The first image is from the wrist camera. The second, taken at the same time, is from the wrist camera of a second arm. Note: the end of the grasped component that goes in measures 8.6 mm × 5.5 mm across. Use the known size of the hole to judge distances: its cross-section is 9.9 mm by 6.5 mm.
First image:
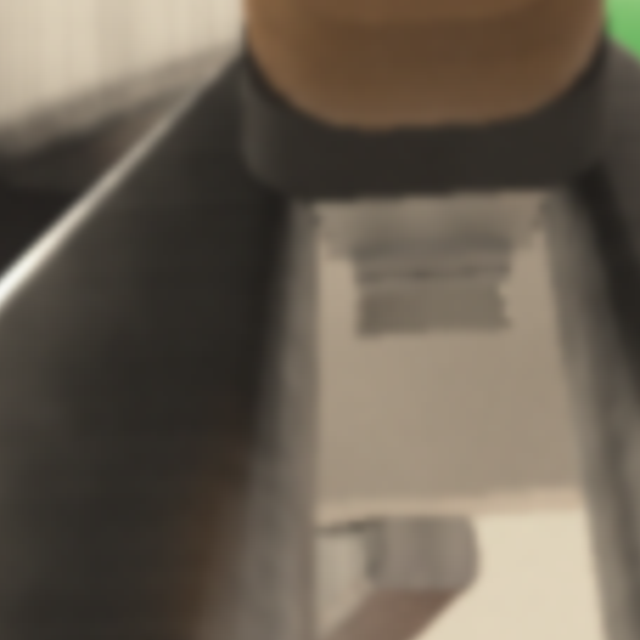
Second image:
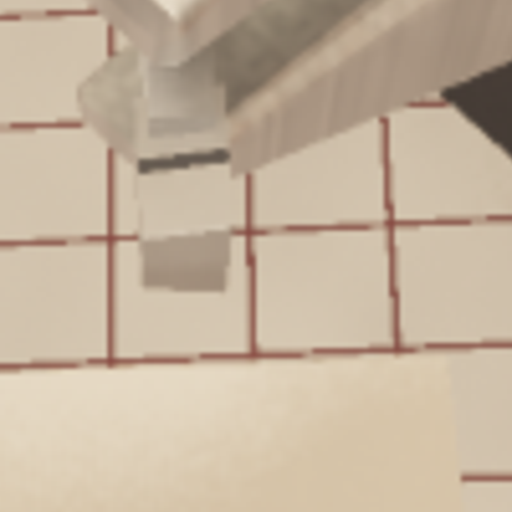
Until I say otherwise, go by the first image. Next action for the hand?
It's lined up and straight, so slide it straight in.
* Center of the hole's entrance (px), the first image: (430, 280)
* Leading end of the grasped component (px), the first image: (429, 243)
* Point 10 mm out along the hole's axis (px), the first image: (429, 246)
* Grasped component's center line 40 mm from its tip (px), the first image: (425, 15)
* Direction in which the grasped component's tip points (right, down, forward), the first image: [-0.01, 0.26, 0.97]
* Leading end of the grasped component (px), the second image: (185, 263)
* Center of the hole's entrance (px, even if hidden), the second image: (194, 427)
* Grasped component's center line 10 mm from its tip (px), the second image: (177, 120)
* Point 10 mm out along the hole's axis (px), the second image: (186, 275)
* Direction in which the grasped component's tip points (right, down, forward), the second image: [0.04, 0.95, -0.29]
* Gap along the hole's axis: 11 mm
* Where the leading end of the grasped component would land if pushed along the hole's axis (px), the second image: (194, 427)
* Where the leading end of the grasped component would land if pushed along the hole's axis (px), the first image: (430, 280)
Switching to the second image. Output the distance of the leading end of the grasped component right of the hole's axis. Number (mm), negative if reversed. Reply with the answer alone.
0
